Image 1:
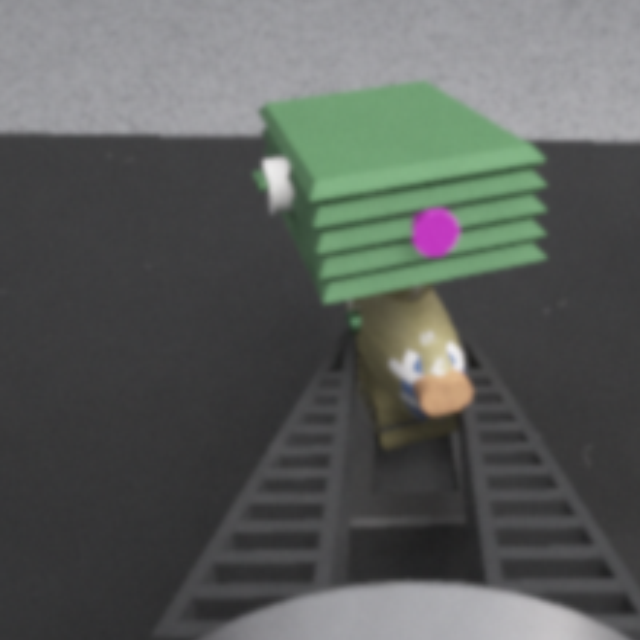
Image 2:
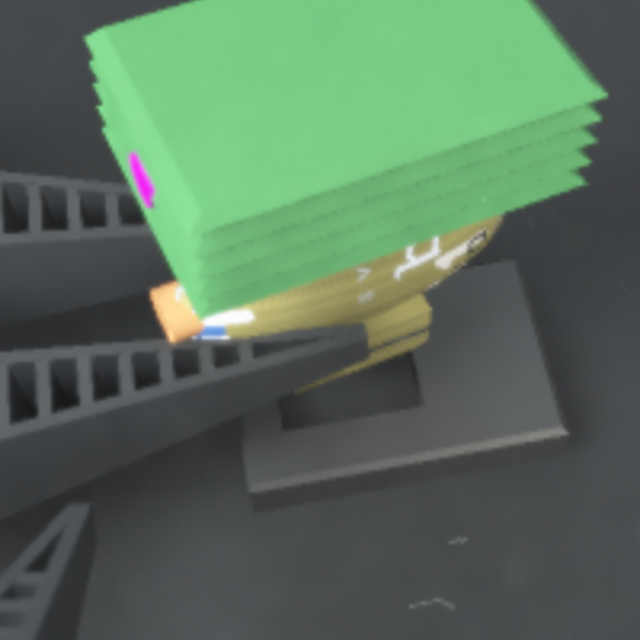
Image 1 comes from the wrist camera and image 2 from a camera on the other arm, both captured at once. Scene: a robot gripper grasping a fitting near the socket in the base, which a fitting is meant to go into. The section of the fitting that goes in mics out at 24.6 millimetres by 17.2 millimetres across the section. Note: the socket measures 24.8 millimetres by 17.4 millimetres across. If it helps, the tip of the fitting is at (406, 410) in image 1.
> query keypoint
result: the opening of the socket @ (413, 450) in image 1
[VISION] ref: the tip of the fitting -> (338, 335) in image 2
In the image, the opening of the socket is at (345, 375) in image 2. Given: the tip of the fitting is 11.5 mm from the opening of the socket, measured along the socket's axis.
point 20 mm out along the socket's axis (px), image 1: (413, 377)
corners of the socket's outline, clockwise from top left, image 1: (373, 414), (448, 412), (458, 491), (373, 494)
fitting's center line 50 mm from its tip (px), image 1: (386, 187)
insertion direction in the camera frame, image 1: [0.01, 0.87, 0.49]
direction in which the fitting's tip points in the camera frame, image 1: [0.07, 0.91, 0.42]
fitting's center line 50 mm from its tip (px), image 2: (343, 123)
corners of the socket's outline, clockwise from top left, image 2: (268, 346), (405, 321), (424, 405), (283, 431)
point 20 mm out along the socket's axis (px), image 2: (338, 315)
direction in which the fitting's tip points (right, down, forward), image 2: [-0.03, 0.54, 0.84]
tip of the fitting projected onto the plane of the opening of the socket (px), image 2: (342, 369)
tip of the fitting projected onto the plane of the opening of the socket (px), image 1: (407, 451)
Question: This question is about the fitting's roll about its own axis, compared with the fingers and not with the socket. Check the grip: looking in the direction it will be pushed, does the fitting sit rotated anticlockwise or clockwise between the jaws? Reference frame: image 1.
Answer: It sits rotated anticlockwise between the jaws.
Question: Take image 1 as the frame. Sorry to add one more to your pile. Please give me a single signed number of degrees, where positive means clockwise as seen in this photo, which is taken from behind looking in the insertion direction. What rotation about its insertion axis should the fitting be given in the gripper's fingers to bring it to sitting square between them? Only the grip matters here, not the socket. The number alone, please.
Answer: 16
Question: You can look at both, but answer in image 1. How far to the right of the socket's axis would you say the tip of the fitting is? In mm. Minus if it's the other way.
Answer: -1.4
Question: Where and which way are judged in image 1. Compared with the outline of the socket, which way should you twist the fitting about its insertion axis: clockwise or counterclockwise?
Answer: Twist it clockwise.
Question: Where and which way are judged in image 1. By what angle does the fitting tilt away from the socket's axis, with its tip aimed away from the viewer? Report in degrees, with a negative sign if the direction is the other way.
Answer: -5
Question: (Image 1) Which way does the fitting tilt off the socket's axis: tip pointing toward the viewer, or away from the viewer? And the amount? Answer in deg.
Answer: toward, 5 degrees
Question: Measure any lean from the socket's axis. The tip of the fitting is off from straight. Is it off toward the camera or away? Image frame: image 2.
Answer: toward
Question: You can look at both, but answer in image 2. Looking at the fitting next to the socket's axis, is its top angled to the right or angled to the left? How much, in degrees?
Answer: right, 4 degrees
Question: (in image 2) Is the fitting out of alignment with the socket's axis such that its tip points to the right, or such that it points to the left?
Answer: left
